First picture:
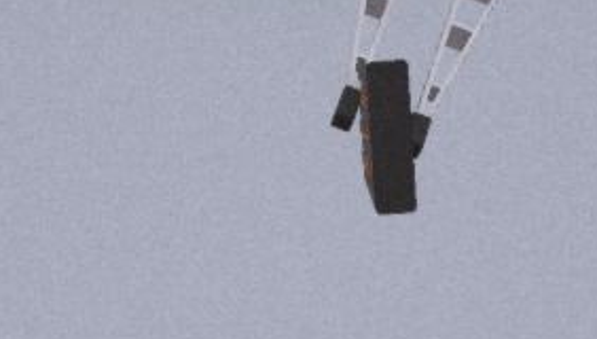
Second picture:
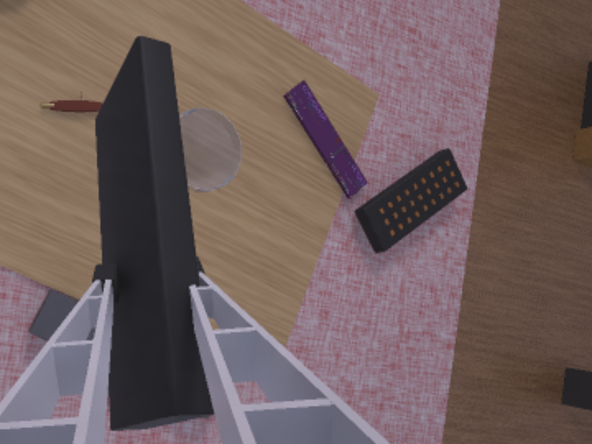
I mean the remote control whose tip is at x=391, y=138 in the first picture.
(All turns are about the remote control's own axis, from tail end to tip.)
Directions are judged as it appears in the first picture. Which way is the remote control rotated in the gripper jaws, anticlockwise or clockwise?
Anticlockwise
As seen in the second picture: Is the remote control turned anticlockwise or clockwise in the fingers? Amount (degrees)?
Clockwise, 25°
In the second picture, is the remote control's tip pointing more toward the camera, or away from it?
Away
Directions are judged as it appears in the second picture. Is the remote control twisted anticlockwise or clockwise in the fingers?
Clockwise
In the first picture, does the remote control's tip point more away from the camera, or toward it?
Toward
